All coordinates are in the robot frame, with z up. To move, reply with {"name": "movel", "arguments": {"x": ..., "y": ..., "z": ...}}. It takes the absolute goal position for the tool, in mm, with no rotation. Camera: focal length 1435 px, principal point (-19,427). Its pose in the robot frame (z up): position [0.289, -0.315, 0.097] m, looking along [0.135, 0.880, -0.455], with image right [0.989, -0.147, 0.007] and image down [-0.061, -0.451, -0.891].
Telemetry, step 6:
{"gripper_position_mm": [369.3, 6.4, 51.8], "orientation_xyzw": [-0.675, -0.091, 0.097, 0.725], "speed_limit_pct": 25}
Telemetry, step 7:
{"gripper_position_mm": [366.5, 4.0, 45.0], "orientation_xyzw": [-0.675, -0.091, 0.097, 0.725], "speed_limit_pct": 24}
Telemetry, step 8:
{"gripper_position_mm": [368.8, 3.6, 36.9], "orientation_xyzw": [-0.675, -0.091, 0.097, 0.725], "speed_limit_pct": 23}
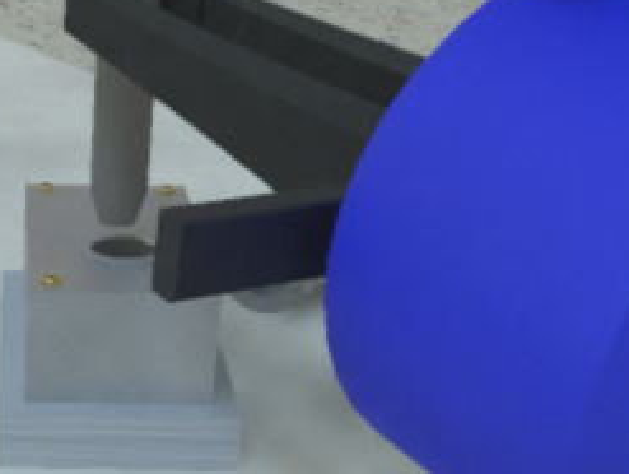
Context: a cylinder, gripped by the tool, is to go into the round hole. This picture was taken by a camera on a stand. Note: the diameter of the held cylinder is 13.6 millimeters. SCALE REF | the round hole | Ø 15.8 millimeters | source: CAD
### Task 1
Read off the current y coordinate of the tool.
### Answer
3.6 mm
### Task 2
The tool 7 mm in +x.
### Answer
{"name": "movel", "arguments": {"x": 375.8, "y": 3.6, "z": 36.9}}
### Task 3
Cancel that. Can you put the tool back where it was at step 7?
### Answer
{"name": "movel", "arguments": {"x": 366.5, "y": 4.0, "z": 45.0}}
